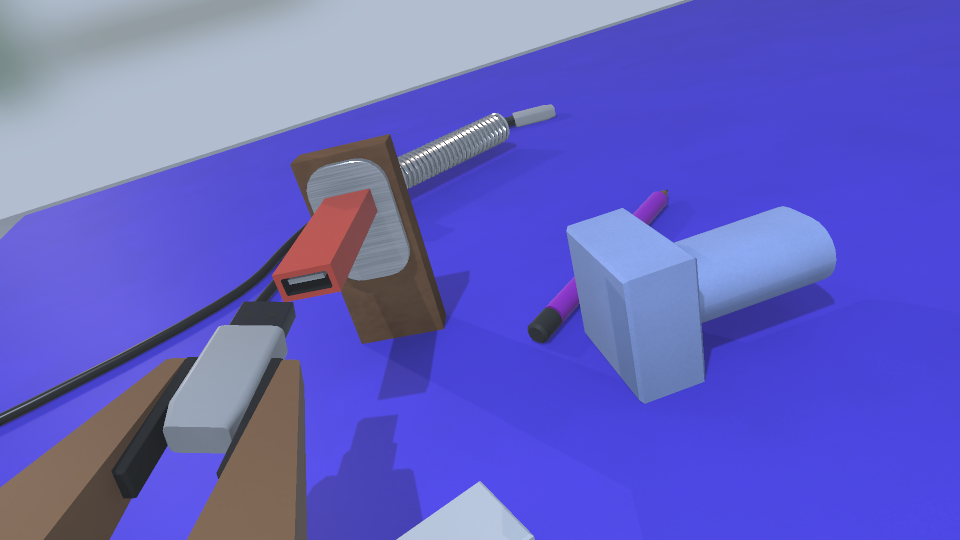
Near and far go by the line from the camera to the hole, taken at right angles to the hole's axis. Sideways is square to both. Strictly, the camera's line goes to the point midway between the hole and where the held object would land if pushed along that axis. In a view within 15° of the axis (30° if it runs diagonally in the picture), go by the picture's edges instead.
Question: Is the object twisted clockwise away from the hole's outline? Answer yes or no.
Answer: Yes
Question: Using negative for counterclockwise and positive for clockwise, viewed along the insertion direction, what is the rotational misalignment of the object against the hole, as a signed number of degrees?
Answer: +14°
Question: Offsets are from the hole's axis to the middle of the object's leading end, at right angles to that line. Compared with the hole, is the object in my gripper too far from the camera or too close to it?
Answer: It's too far from the camera.
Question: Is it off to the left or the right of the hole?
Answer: left
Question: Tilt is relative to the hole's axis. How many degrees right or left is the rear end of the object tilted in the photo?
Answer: 2° right.
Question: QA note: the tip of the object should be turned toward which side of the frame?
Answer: Right
